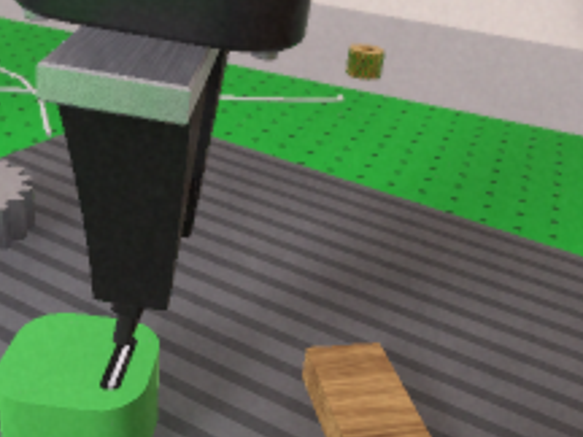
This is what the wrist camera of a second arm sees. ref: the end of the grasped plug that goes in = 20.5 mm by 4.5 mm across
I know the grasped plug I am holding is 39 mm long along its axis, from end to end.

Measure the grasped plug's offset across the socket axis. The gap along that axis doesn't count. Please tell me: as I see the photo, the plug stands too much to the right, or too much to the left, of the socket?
Too much to the right
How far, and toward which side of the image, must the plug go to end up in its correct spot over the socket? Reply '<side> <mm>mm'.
left 2.6mm
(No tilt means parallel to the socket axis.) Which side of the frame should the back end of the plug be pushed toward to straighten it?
Left
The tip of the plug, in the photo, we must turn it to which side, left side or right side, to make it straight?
right
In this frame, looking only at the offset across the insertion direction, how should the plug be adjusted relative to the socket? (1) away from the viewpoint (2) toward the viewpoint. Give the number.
2
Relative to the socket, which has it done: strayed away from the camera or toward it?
away
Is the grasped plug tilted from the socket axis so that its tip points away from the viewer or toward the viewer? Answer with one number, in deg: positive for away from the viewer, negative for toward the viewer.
3
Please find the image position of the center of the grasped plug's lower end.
(129, 320)
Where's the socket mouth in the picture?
(119, 362)
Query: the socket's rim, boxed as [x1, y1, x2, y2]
[99, 336, 137, 390]
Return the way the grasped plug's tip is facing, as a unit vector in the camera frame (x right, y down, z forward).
[-0.27, 0.82, 0.51]
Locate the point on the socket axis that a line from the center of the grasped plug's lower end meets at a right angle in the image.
(118, 330)
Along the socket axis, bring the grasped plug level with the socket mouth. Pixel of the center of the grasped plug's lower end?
(129, 351)
